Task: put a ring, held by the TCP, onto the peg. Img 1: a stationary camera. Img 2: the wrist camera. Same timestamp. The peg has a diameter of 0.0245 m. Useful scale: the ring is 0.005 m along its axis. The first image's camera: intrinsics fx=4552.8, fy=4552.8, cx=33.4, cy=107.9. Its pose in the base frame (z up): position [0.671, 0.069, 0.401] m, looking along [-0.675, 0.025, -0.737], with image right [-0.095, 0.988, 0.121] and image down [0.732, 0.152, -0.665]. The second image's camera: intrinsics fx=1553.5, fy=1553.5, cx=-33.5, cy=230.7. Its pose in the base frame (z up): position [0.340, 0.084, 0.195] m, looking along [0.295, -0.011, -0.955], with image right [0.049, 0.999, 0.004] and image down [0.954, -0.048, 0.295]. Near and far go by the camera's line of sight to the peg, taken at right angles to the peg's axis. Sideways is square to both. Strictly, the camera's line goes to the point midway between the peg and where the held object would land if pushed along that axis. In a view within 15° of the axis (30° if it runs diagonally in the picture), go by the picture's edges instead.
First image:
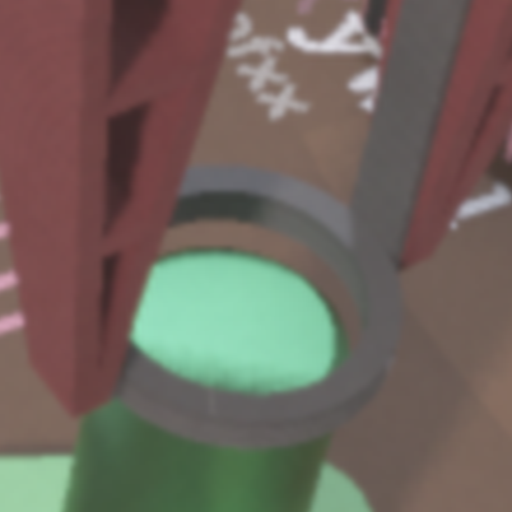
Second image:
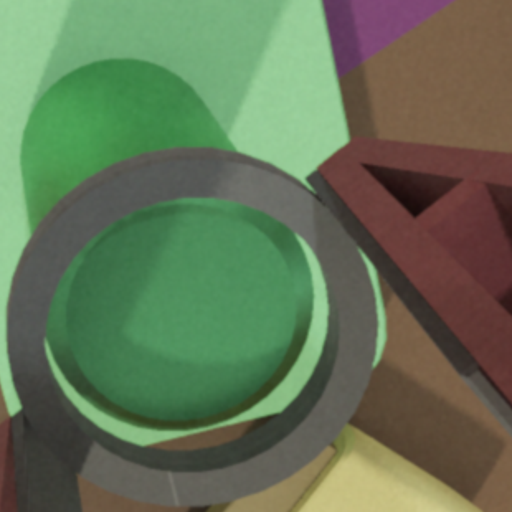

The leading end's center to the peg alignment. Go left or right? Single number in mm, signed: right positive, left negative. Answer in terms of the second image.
-0.1
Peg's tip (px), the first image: (228, 330)
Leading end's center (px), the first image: (232, 320)
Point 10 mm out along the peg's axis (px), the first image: (244, 263)
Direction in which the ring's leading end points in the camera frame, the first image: [-0.12, 0.67, 0.74]
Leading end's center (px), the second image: (185, 320)
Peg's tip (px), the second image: (181, 314)
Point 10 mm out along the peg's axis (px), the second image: (197, 356)
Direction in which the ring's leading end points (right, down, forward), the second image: [0.00, -0.30, 0.96]
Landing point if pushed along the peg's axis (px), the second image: (182, 314)
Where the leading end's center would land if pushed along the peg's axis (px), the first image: (230, 330)
